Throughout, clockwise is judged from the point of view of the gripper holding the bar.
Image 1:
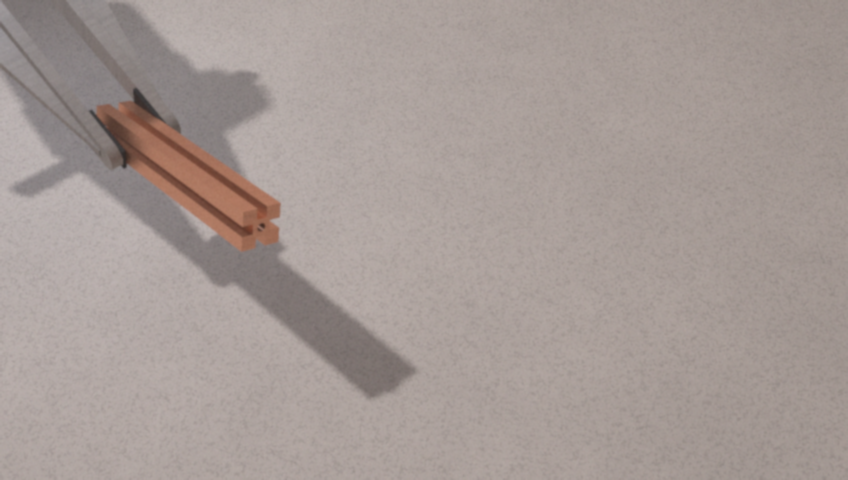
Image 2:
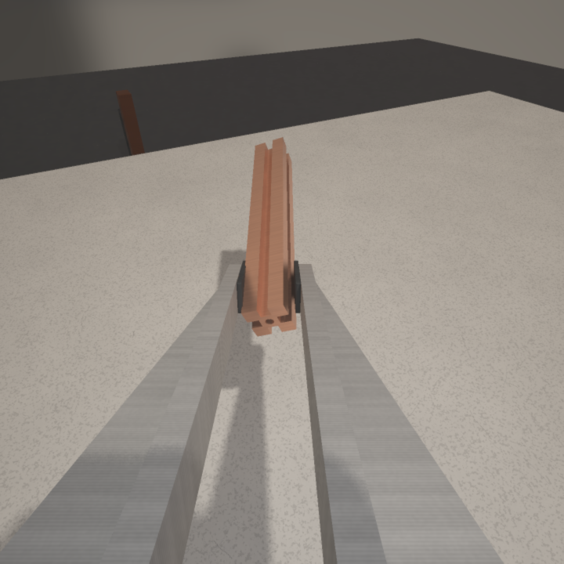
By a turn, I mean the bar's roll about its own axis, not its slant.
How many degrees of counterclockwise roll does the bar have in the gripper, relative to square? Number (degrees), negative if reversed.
19

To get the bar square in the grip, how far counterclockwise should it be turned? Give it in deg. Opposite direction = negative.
-19
